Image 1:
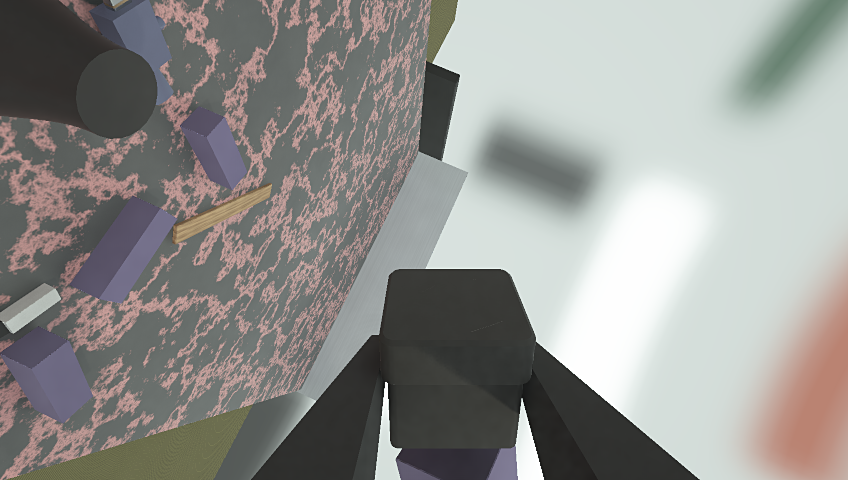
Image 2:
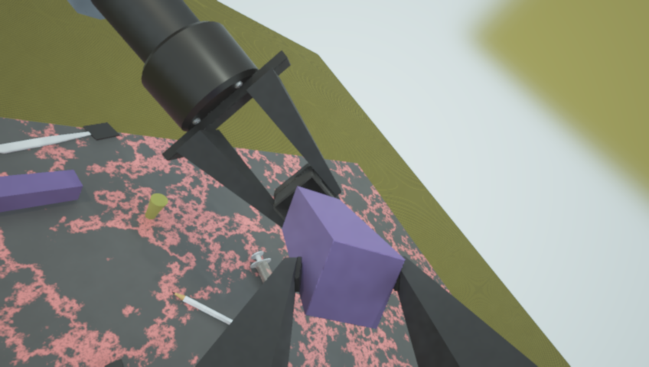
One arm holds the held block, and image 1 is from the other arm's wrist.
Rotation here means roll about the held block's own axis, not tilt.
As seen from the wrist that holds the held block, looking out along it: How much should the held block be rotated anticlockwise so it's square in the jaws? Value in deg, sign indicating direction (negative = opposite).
+21
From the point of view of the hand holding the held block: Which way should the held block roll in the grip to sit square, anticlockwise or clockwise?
Anticlockwise
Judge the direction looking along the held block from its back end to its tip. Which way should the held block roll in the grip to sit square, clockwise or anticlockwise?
Anticlockwise
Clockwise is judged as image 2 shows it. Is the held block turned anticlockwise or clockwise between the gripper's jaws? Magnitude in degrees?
Clockwise, 21°
